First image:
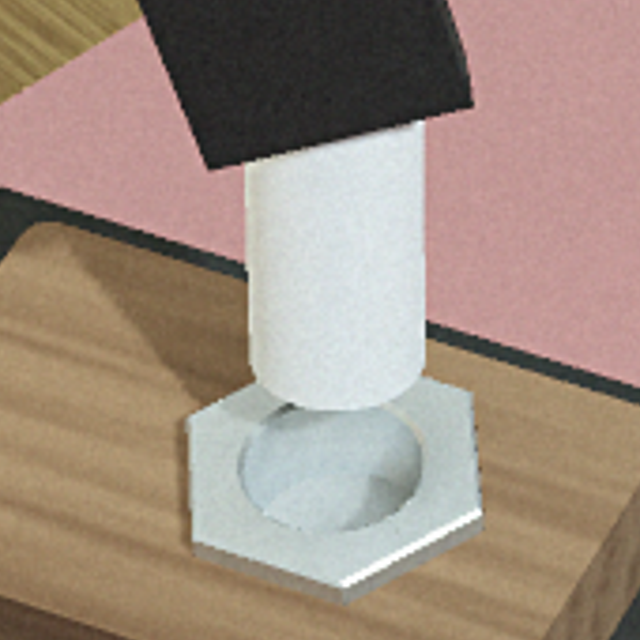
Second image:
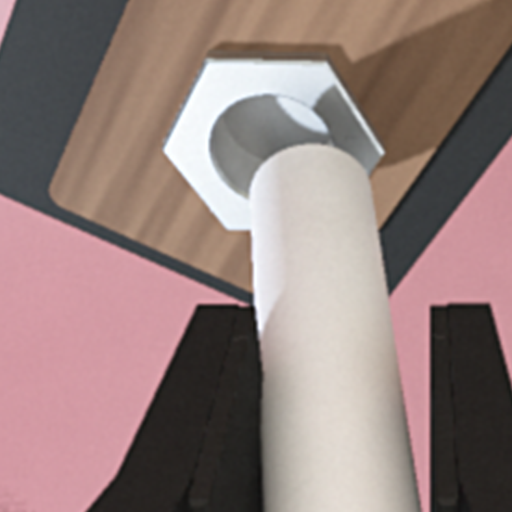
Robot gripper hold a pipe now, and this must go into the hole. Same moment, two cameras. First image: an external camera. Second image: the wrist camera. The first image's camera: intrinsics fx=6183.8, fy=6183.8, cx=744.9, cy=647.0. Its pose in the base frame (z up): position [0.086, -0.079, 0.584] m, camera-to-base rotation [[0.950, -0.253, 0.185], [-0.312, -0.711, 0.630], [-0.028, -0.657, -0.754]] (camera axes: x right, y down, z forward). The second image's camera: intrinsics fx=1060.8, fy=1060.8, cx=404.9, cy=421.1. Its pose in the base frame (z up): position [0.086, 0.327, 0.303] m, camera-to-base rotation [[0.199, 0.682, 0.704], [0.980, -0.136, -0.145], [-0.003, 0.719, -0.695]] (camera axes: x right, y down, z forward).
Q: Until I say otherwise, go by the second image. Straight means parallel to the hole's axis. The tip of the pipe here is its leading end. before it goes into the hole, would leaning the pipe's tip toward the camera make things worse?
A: yes
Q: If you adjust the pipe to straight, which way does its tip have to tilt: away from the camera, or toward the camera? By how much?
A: Away from the camera, 3 degrees
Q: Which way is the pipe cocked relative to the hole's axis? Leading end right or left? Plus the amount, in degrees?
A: 8 degrees left
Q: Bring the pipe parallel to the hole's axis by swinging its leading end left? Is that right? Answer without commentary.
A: No
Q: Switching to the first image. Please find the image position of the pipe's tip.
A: [337, 355]
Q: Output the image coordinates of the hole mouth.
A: [333, 462]
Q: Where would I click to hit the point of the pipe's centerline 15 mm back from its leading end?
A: [335, 222]
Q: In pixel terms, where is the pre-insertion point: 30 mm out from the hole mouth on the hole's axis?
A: [305, 225]
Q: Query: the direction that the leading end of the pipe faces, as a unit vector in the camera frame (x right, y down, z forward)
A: [-0.03, 0.75, 0.66]
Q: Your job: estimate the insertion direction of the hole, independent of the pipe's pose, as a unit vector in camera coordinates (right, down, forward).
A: [0.03, 0.66, 0.75]
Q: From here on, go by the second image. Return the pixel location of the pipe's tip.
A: [311, 195]
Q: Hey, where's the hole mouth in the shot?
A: [272, 152]
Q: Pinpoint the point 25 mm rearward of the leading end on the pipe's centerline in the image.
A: [324, 331]
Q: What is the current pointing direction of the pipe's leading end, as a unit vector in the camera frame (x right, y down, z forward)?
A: [-0.12, -0.76, 0.64]
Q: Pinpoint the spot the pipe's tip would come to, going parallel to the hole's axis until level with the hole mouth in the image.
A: [315, 161]
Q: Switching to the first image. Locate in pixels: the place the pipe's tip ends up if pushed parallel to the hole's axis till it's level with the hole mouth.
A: [344, 415]
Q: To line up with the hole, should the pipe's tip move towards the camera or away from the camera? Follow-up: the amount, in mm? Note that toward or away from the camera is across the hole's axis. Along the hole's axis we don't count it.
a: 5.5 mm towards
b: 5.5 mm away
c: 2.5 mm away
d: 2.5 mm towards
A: a
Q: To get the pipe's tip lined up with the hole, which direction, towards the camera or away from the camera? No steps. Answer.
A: Towards
